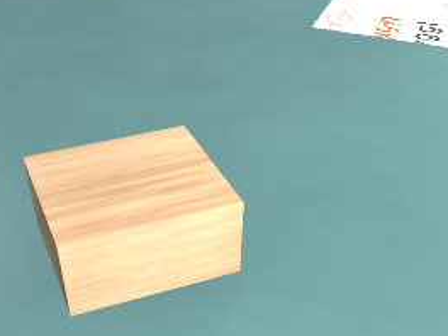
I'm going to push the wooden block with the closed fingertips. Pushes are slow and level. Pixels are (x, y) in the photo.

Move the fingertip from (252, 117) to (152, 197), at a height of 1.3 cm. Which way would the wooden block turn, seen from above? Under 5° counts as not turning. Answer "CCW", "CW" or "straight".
CCW
